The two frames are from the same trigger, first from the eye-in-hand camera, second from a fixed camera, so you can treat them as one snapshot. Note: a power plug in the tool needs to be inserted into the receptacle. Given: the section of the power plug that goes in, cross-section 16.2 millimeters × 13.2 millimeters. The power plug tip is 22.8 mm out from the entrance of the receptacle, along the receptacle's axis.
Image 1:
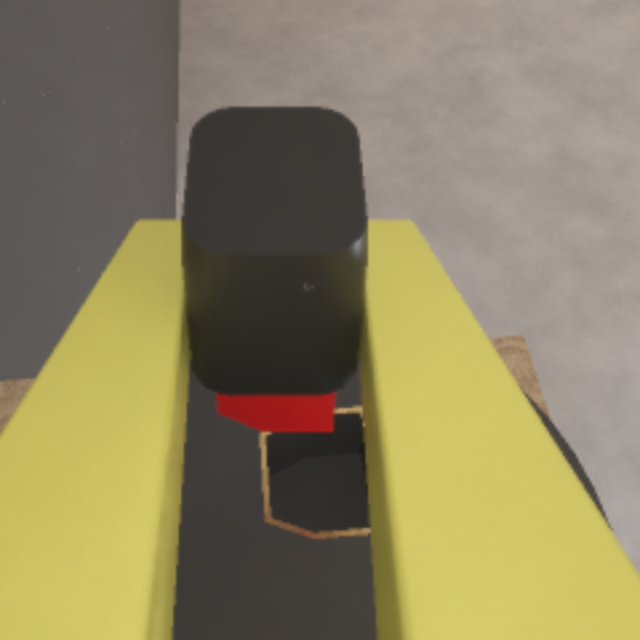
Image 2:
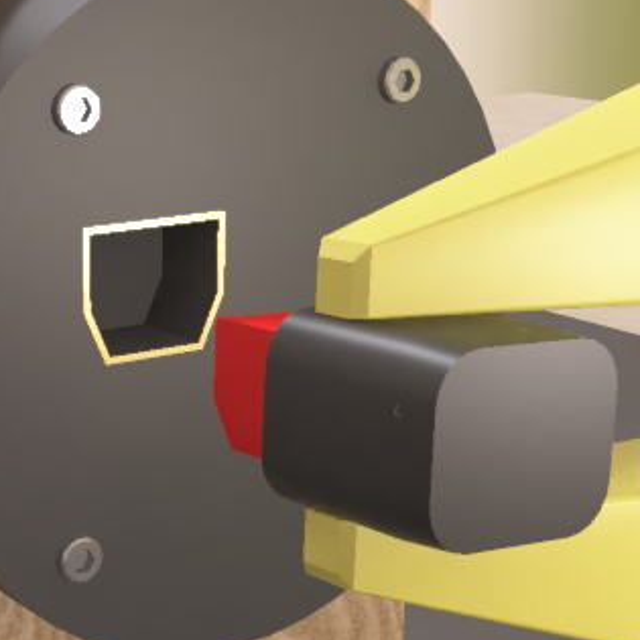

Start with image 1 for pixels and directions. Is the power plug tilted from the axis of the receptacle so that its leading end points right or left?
left

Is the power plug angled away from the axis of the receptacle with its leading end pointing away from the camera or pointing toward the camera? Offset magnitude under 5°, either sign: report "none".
none

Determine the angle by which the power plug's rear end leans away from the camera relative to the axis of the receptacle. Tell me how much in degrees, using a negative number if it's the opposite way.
0

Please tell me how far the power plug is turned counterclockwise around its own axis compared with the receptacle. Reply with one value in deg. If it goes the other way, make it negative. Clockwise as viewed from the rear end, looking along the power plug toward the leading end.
-4

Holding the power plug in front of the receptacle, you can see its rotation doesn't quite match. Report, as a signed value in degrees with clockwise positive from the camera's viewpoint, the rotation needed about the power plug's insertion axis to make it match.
-4 degrees
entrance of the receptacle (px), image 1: (318, 471)
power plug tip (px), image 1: (274, 372)
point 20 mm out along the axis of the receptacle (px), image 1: (314, 386)
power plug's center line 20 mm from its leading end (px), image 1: (274, 263)
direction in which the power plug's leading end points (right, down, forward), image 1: [0.00, 0.77, 0.64]
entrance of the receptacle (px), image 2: (155, 288)
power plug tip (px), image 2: (278, 378)
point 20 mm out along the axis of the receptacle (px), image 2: (267, 324)
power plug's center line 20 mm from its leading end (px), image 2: (417, 415)
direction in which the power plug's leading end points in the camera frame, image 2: [-0.49, -0.18, 0.86]
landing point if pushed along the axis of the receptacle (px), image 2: (150, 331)
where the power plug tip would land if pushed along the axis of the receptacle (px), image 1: (283, 470)

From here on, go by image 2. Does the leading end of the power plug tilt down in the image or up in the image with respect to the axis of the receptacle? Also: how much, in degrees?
down, 3°

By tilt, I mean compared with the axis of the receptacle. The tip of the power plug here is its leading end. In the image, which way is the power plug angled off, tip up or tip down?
Tip down
